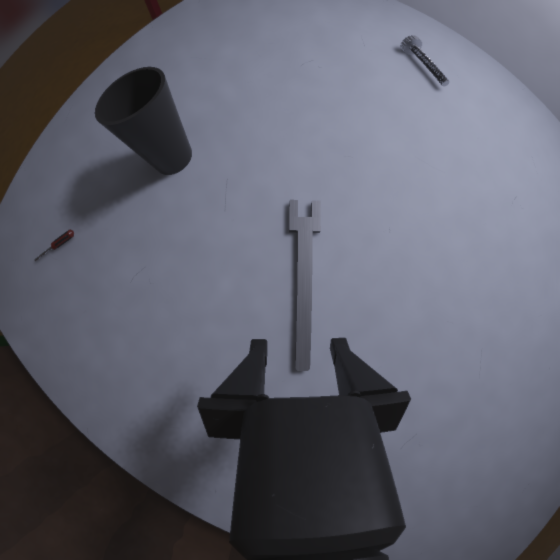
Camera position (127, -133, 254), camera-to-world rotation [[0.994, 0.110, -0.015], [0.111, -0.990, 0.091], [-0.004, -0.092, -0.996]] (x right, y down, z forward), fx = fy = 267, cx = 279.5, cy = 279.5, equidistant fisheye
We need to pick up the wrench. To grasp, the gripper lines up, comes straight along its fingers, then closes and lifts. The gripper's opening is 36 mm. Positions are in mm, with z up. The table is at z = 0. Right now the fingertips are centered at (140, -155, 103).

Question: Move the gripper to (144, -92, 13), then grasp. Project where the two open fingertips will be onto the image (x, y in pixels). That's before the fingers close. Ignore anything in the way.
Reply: (285, 262) and (324, 262)

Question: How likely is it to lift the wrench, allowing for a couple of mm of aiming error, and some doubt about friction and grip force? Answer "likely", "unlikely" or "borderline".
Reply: unlikely
